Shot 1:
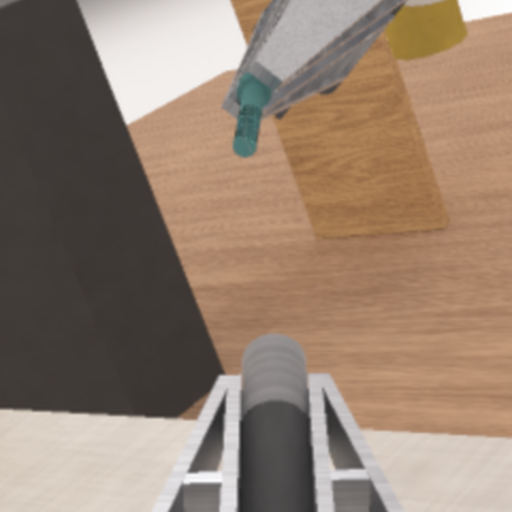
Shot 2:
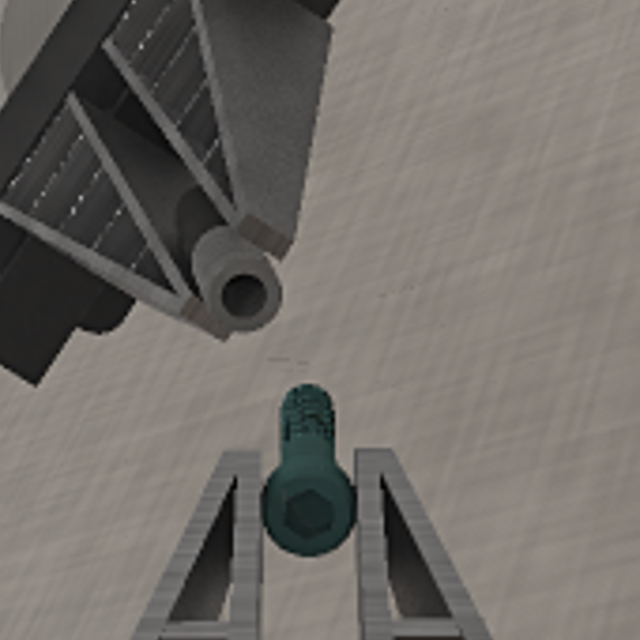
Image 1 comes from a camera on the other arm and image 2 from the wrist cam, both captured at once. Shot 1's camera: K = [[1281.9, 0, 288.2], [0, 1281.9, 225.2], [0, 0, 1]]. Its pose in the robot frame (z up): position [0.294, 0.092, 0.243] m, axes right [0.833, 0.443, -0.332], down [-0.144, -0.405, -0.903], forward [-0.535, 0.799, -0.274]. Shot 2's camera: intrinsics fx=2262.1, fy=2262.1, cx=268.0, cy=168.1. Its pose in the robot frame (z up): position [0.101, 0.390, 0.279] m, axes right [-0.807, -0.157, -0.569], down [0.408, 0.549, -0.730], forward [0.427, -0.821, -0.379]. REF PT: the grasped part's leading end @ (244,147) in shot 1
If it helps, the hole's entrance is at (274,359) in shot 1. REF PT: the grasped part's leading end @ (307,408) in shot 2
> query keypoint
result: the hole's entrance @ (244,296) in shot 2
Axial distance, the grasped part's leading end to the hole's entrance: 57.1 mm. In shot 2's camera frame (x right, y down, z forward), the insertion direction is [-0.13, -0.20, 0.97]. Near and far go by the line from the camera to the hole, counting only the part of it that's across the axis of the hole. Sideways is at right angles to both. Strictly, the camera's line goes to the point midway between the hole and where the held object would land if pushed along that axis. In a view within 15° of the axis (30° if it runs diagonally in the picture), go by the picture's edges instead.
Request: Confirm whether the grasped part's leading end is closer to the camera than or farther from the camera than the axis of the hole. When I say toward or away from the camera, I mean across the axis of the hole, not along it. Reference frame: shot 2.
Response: Closer

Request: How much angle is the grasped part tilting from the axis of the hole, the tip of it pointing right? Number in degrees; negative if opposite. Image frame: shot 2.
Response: 7

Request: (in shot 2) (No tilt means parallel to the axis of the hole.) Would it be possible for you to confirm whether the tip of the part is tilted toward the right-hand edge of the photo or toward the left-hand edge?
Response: It is tilted toward the right-hand edge.

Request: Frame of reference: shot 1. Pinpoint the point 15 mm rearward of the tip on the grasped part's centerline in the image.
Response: (252,105)

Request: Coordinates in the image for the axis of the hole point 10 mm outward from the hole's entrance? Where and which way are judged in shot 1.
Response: (273,319)

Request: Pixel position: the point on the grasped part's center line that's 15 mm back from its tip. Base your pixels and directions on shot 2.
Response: (308,475)

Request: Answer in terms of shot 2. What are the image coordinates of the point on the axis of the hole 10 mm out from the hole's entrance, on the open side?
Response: (256,322)

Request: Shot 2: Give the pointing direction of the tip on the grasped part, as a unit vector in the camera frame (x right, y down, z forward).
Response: [0.01, -0.20, 0.98]

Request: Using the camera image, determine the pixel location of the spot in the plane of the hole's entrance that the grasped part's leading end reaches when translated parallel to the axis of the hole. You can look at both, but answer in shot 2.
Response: (225,235)

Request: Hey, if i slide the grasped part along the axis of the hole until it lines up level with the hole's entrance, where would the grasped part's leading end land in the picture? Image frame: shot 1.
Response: (239,324)
